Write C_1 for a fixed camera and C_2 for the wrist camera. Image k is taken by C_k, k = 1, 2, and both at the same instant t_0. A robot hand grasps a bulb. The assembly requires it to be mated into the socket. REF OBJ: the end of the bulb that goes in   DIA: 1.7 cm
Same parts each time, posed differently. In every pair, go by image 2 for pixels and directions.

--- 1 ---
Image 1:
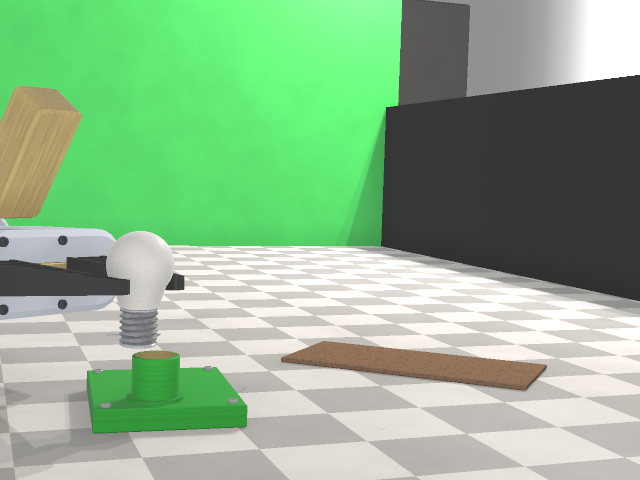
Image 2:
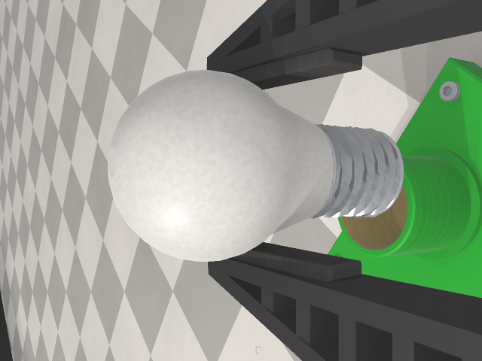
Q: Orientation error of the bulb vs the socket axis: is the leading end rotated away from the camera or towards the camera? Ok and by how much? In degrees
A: Towards, 2.2°
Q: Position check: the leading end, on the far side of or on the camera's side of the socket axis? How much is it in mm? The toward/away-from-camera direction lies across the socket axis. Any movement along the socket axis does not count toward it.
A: Camera's side, 4.8 mm
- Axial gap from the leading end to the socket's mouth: 4.9 mm

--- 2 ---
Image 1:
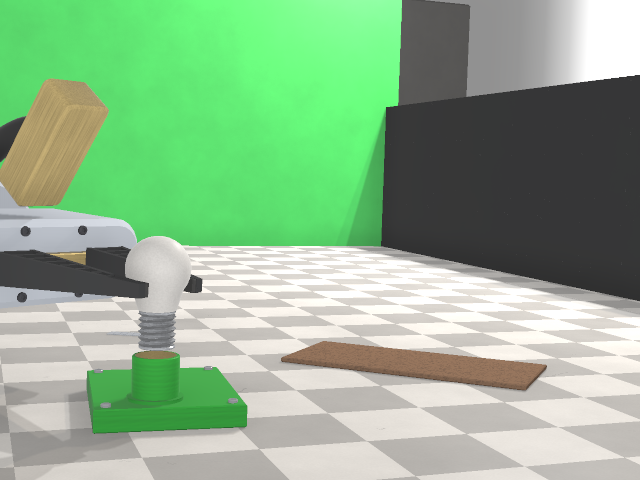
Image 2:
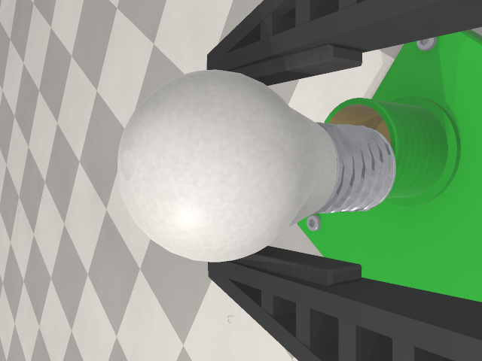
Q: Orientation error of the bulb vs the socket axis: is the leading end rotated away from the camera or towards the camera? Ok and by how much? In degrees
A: 0.0°
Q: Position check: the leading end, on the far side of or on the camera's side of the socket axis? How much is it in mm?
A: Camera's side, 4.2 mm
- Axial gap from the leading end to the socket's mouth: 2.2 mm

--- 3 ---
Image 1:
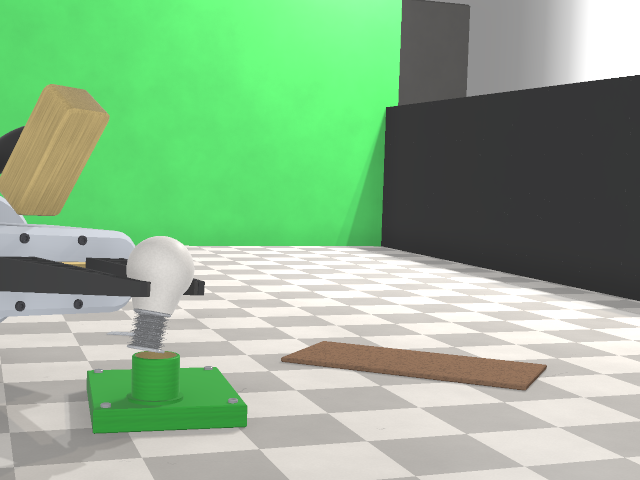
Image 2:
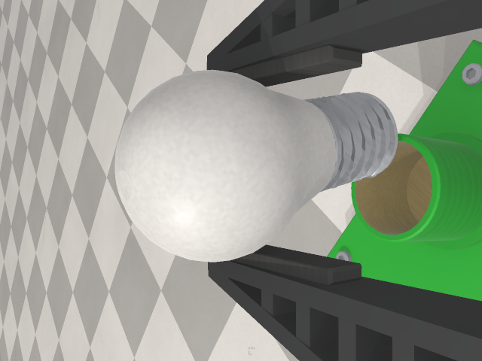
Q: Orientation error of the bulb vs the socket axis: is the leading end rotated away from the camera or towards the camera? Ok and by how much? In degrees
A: Away, 2.1°
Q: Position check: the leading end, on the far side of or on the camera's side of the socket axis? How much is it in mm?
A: Far side, 4.8 mm
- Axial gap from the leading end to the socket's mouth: 3.9 mm
